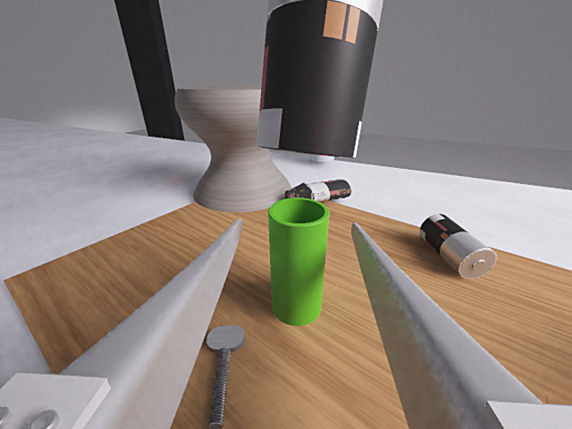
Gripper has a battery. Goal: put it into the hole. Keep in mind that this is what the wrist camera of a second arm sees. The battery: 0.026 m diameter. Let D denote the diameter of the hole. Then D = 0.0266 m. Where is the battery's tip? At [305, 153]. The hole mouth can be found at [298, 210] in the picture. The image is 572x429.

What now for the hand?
Swing the battery's back end 6° left and 14° towards the camera, pivoting on its leading end. Move the battery 1.8 mm left and 47.4 mm away from the camera. Then push it straight in.
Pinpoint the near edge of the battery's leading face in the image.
[307, 153]
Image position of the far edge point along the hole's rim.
[299, 199]
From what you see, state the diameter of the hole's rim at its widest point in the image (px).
53
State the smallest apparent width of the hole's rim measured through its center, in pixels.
24
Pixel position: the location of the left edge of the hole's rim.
[272, 209]
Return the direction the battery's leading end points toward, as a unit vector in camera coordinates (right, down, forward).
[-0.11, 0.96, 0.25]
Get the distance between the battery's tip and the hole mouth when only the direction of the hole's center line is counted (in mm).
41.6
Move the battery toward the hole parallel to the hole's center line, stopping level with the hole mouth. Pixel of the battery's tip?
[301, 274]
